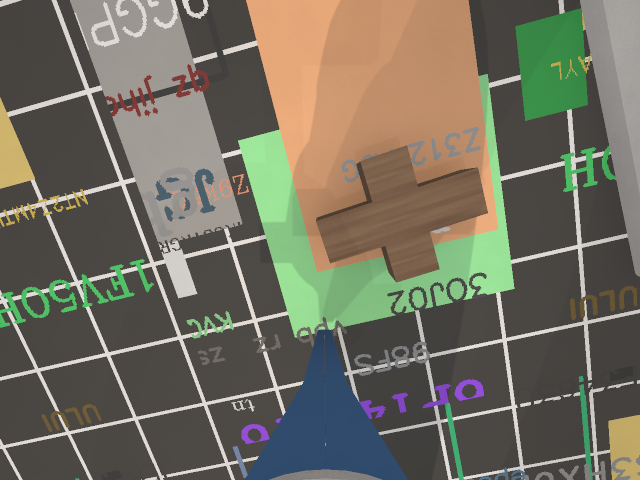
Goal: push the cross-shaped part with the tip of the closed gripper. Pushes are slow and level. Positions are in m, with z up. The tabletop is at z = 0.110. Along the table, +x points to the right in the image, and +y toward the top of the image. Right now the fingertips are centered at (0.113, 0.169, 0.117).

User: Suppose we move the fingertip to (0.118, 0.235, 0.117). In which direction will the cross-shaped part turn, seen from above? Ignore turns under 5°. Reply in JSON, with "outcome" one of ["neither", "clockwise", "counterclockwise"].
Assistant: {"outcome": "clockwise"}

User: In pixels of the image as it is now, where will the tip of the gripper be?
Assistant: (335, 215)

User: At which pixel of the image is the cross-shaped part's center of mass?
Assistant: (396, 215)

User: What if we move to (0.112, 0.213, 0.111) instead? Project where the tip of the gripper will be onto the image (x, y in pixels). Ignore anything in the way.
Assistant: (324, 254)

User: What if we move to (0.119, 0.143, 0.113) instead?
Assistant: (334, 369)

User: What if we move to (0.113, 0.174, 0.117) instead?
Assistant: (324, 324)
